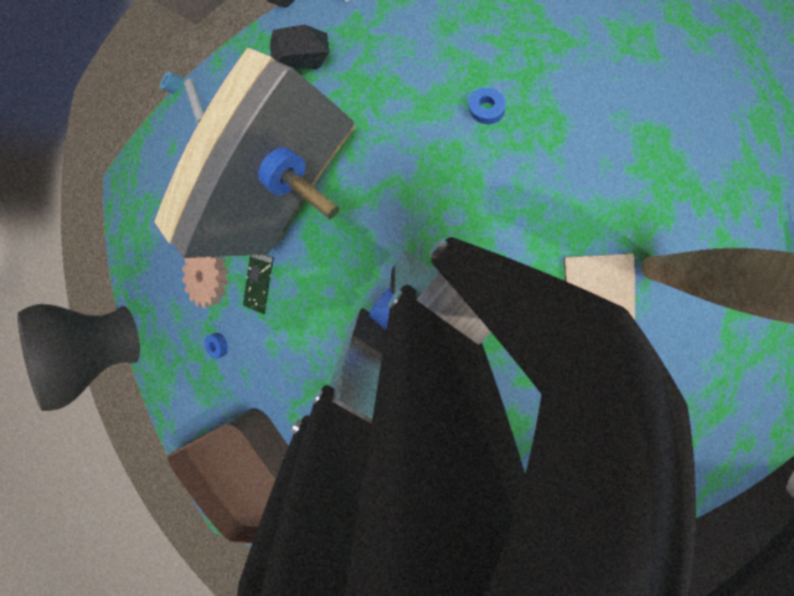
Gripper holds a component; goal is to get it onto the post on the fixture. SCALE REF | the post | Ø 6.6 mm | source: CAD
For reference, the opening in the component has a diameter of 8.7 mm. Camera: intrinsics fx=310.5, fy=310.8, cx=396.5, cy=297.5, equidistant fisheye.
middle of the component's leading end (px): (385, 296)
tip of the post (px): (333, 212)
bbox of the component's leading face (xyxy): [368, 277, 402, 315]
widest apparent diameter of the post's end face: 16 px
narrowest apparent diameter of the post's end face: 7 px
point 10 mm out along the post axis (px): (351, 227)
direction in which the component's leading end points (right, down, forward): [-0.75, -0.65, 0.12]
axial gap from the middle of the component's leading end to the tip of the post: 37.4 mm
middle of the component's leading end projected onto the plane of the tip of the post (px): (321, 241)
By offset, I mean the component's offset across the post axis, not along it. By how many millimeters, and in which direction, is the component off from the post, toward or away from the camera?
9.4 mm away from the camera
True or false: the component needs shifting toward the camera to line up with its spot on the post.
True
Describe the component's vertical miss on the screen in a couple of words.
Too far down
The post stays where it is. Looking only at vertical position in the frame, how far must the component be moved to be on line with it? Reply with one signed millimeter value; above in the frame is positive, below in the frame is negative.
+12.4 mm
